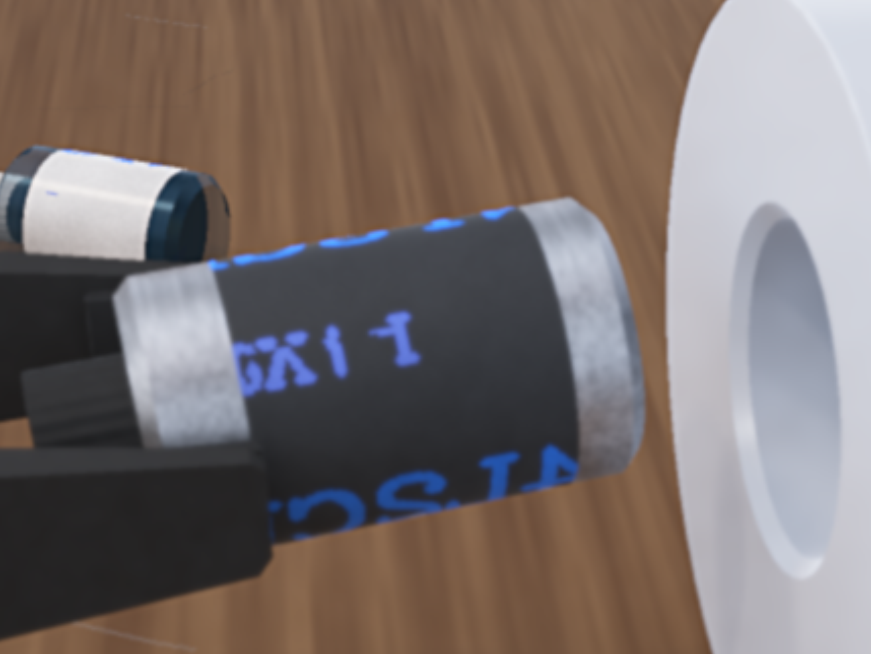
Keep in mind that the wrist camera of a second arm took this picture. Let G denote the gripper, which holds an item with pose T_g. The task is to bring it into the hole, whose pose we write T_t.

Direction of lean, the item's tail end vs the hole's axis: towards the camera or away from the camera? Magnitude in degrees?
Towards, 1°

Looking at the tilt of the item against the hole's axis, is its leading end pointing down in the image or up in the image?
Up

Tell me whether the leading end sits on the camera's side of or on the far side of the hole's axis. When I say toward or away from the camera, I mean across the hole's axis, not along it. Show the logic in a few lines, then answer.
Leading end at [607, 333], hole at [780, 391]
Gap along the axis ≈ 17.4 mm
Pushed straight in, it lands at [742, 322]
Its miss has a component of 32.5 px away from the camera
Scale that way ≈ 2.26 px/mm
Offset = 32.5 / 2.26 = 14.4 mm
Final answer: Far side

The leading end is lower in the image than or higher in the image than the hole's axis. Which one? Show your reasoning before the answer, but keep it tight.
Leading end at [607, 333], hole at [780, 391]
Gap along the axis ≈ 17.4 mm
Pushed straight in, it lands at [742, 322]
Its miss has a component of 71.5 px up in the image
Scale that way ≈ 8.19 px/mm
Offset = 71.5 / 8.19 = 8.7 mm
Final answer: Higher

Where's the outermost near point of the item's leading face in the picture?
[636, 328]

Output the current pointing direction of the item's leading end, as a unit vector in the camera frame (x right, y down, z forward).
[0.96, -0.20, 0.20]

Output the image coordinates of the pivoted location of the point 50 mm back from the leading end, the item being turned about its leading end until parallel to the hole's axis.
[198, 367]
